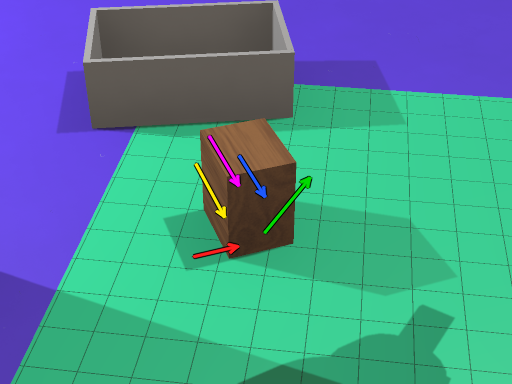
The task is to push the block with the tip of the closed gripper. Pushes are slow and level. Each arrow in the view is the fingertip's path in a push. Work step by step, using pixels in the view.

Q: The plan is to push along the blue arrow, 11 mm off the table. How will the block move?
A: Center of mass: (247, 187)
Path: (239, 156) to (264, 196)
Looking along the push, its line passes 12 mm left of the center of mass.
Pushing on the left turns it clockwise.
Answer: It slides, and turns clockwise by about 35° (seen from above).
